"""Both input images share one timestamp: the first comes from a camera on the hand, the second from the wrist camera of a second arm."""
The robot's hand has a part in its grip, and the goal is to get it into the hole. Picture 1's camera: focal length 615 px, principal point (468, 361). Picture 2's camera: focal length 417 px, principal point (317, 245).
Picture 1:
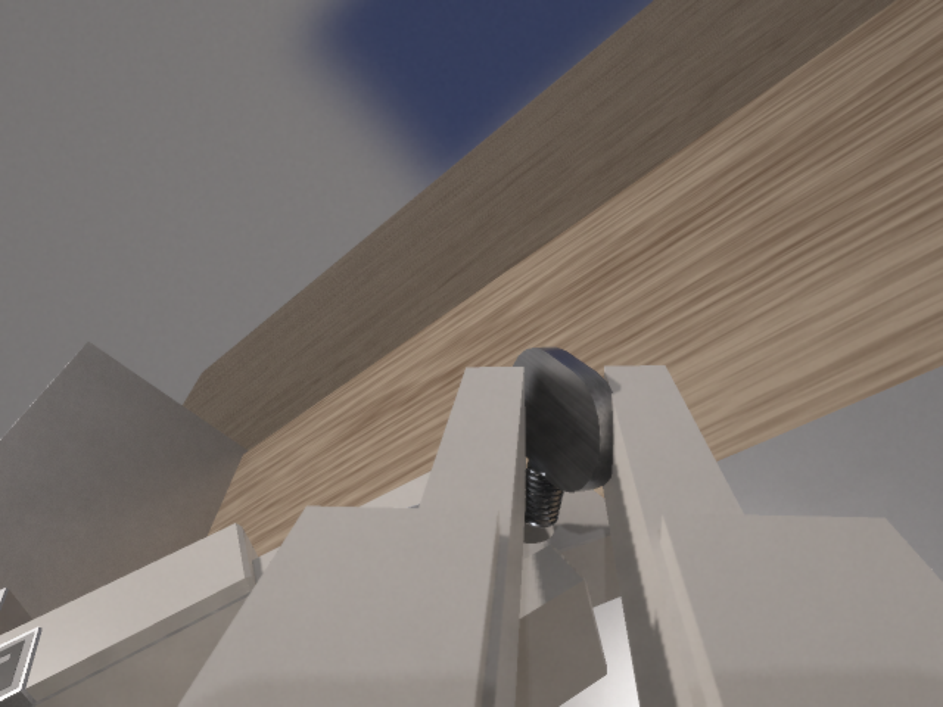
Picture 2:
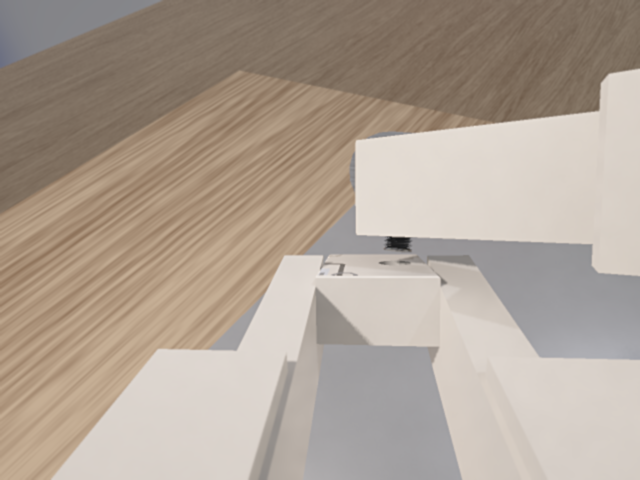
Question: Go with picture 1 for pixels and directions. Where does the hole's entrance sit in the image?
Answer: (530, 529)
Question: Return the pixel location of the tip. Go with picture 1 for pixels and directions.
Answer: (537, 515)
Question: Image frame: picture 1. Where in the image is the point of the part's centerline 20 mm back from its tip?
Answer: (557, 423)
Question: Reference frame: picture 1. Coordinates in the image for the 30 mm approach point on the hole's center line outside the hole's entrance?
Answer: (527, 386)
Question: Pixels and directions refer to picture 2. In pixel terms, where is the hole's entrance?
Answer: (395, 263)
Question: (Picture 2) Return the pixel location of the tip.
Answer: (397, 251)
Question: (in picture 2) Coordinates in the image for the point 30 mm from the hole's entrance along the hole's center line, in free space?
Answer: (395, 150)
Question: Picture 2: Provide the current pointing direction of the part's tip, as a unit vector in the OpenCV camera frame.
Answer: [-0.10, 0.99, -0.05]
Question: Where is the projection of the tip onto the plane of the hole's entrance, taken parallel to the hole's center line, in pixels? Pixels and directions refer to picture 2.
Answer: (397, 262)
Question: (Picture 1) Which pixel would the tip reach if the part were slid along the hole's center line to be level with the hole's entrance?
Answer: (537, 529)
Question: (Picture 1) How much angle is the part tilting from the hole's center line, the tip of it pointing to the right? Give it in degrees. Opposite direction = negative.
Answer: -11
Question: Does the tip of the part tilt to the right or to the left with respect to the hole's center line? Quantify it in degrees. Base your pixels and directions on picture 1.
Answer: 11° left
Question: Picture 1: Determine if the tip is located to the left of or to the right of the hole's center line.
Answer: right
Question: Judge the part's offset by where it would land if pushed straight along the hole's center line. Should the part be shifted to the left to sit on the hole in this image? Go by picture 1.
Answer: Yes
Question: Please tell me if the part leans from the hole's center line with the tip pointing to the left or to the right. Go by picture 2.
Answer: left
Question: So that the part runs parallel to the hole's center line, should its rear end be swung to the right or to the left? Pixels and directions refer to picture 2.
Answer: left
